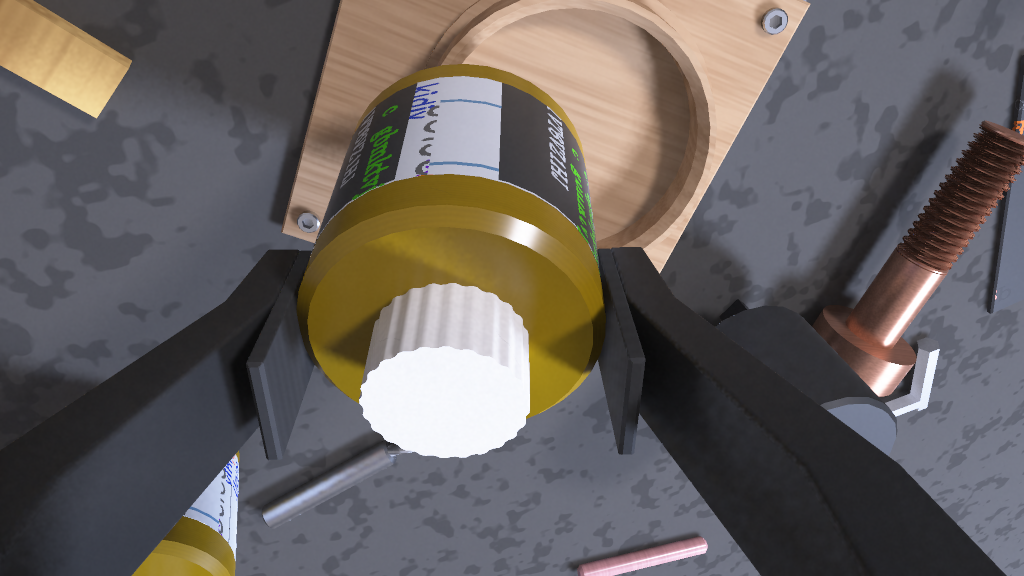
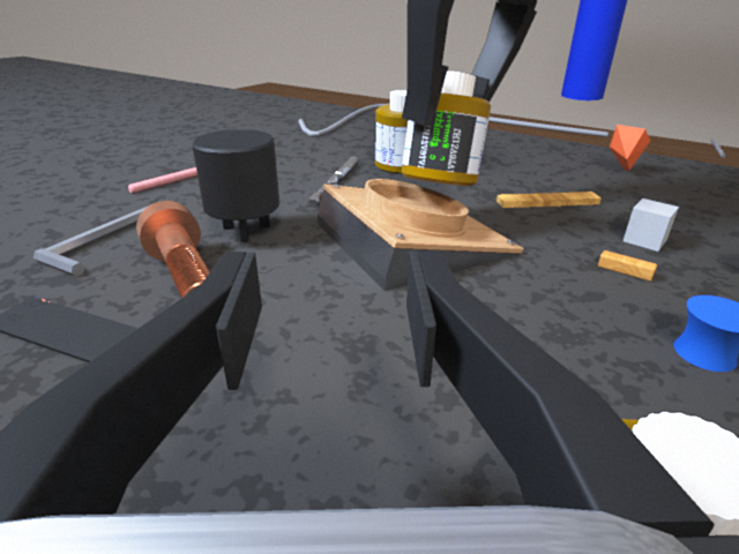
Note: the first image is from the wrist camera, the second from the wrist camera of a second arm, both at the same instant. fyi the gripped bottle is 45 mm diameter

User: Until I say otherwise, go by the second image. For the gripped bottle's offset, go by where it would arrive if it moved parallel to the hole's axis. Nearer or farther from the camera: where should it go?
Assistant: nearer
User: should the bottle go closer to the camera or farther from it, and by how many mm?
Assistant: closer to the camera, 17.8 mm
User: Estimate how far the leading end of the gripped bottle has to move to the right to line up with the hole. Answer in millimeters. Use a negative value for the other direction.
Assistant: -9.1
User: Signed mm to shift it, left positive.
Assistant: 9.1 mm
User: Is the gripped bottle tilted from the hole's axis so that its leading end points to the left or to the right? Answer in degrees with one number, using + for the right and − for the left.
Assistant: 8
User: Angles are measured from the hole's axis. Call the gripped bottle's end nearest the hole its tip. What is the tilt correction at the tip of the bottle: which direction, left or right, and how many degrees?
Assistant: Left, 8°
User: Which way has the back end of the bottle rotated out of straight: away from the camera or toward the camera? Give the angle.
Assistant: Away from the camera, 7°
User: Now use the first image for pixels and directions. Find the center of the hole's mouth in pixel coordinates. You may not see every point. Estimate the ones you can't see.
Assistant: [567, 149]
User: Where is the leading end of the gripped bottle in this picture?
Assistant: [468, 171]
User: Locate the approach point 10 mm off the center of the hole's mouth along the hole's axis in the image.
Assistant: [572, 167]
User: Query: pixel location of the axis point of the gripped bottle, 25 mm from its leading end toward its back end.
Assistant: [460, 250]
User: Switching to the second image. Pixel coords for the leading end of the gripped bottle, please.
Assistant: [438, 180]
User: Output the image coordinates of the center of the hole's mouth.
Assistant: [417, 196]
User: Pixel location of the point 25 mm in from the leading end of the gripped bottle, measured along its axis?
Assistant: [445, 137]
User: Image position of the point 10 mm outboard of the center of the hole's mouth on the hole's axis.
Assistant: [422, 179]
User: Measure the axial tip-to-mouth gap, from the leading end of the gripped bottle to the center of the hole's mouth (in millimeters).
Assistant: 8.7
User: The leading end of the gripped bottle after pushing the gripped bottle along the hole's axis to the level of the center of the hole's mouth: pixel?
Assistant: [434, 194]
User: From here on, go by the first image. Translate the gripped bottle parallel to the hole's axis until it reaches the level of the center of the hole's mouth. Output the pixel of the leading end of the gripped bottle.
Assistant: [469, 155]
